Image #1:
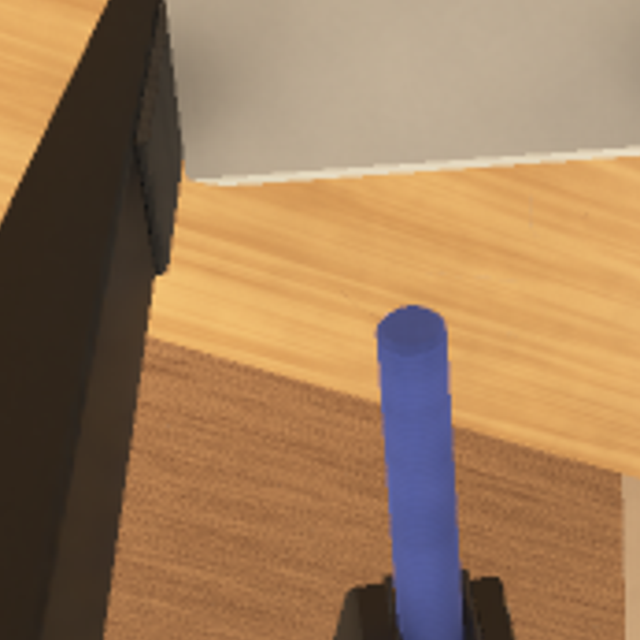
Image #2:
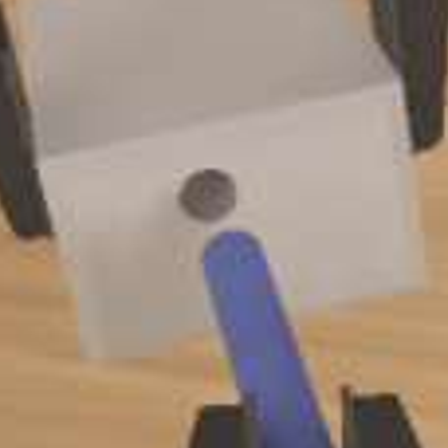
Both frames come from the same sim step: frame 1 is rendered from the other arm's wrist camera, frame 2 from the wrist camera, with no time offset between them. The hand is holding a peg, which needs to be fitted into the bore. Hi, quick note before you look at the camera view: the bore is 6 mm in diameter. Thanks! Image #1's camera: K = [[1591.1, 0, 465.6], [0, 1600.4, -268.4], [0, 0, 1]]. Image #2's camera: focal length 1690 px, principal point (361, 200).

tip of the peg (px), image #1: (411, 324)
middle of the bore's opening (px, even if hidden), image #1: (397, 140)
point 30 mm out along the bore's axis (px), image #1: (417, 443)
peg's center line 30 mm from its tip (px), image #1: (429, 607)
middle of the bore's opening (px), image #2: (208, 196)
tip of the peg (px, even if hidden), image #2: (231, 254)
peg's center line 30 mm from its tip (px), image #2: (290, 439)
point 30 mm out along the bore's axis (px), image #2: (257, 350)
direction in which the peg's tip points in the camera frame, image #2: [-0.22, -0.44, 0.87]
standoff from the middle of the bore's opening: 16.2 mm
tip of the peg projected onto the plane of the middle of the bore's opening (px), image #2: (206, 179)
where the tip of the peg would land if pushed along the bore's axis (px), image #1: (399, 154)

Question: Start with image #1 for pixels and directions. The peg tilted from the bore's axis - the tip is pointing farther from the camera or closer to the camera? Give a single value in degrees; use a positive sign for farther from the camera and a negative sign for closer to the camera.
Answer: 0

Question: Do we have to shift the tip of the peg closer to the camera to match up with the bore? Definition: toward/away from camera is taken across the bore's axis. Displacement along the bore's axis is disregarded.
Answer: no

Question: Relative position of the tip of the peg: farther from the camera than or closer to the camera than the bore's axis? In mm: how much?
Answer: closer, 1.9 mm
